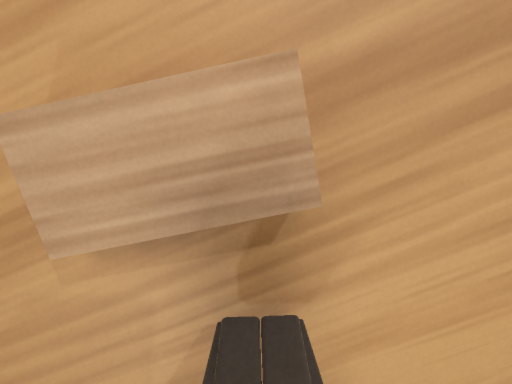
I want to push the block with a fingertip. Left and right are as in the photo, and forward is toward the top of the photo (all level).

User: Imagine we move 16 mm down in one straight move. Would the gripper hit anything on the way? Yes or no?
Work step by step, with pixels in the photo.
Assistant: Path of the gripper's tip: (260, 338) to (259, 296)
Height above the table: 11 mm to -6 mm
After 12 mm, a finger hits the table at (289, 287).
Answer: Yes
